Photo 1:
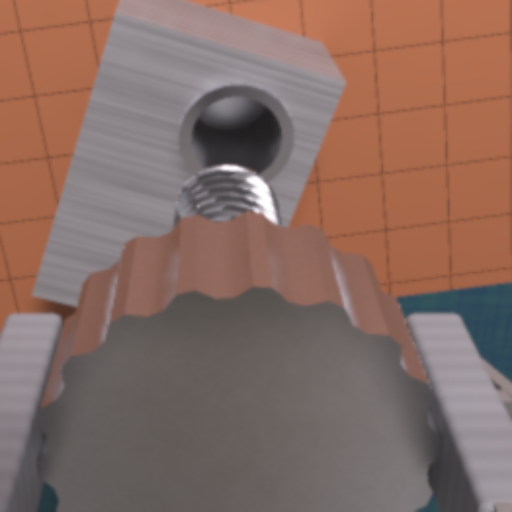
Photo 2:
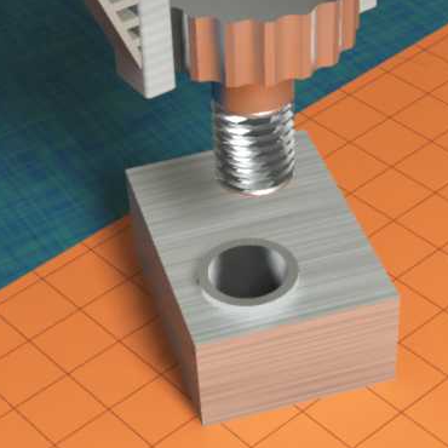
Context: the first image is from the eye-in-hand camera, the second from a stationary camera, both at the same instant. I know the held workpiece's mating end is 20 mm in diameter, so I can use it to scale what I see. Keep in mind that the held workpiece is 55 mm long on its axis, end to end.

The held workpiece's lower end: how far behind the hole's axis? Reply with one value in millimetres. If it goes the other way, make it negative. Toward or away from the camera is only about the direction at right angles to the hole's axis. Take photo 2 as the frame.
3
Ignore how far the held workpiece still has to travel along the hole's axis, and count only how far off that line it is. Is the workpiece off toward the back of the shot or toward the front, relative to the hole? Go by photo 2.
Toward the back
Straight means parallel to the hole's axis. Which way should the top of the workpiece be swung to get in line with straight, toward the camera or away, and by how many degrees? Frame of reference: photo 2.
Toward the camera, 2°
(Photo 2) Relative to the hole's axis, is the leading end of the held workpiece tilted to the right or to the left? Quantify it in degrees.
1 deg left
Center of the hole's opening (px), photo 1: (236, 139)
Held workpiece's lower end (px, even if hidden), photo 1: (226, 208)
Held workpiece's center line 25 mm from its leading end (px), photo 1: (230, 293)
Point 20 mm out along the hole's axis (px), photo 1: (243, 180)
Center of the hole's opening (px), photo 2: (247, 271)
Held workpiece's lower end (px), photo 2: (254, 174)
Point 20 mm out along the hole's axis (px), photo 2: (245, 211)
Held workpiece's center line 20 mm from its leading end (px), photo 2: (252, 104)
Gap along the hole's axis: 29 mm
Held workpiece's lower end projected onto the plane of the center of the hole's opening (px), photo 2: (257, 263)
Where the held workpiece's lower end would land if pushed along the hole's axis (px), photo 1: (219, 143)
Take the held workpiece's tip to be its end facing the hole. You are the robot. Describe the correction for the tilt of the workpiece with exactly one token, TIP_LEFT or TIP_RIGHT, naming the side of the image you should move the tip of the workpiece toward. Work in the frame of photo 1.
TIP_LEFT
